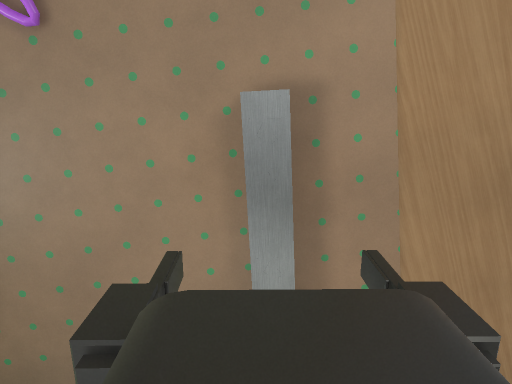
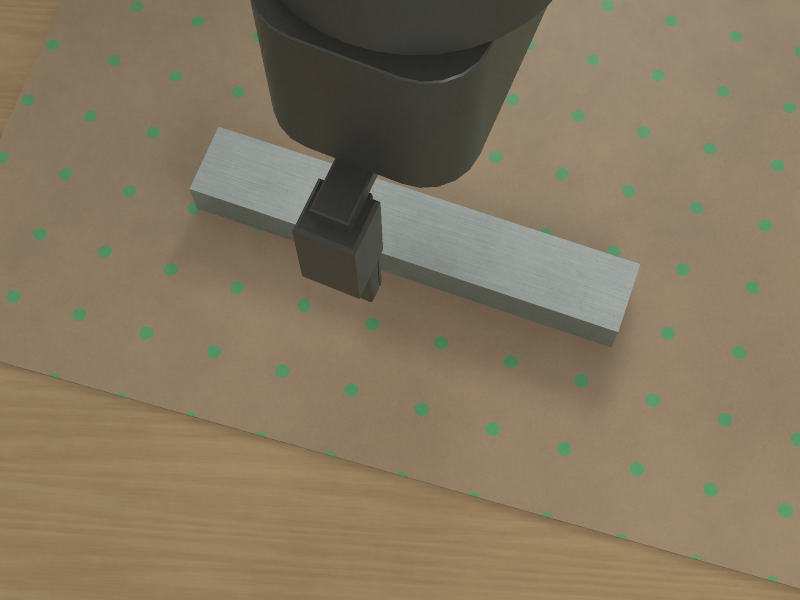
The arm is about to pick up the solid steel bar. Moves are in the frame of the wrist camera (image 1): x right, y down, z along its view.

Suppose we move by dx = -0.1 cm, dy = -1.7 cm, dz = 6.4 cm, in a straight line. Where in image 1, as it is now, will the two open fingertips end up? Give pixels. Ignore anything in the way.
[202, 216] and [328, 216]

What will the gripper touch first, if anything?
The table

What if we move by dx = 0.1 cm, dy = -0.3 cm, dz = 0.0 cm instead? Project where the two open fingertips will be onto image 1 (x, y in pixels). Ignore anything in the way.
[184, 257] and [362, 256]

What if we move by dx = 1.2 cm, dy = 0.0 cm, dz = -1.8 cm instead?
[204, 273] and [406, 271]
